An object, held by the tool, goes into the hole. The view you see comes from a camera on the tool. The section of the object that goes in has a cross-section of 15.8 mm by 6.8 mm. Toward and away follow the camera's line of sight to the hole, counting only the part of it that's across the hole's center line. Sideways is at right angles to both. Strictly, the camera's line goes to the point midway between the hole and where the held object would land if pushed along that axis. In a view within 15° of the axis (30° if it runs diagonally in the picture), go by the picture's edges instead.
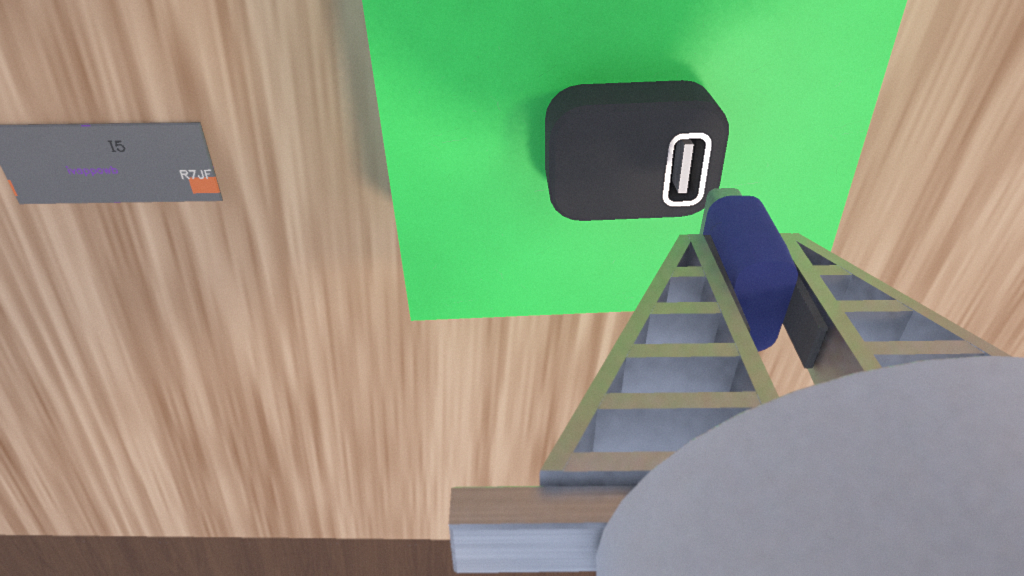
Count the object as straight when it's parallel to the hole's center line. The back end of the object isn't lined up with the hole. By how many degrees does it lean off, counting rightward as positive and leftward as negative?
-2.5°
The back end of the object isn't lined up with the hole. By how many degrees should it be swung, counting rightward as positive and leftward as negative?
+2.5°
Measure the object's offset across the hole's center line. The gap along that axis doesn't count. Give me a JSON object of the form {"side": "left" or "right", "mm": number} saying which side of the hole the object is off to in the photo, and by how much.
{"side": "right", "mm": 0.8}
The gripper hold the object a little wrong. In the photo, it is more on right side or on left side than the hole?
Right side
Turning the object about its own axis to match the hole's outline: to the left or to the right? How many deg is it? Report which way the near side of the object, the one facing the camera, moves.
Left, 1.2 degrees
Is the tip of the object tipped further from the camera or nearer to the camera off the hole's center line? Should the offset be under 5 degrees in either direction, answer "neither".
neither
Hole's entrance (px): [686, 170]
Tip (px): [717, 220]
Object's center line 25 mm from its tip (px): [752, 297]
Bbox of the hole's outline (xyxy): [666, 137, 707, 202]
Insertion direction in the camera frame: [-0.03, -0.59, 0.80]
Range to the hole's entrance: 16.6 cm
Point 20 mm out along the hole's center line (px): [709, 213]
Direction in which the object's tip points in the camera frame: [-0.01, -0.63, 0.78]
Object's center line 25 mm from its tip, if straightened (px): [756, 292]
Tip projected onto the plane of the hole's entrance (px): [690, 170]
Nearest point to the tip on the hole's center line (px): [713, 221]
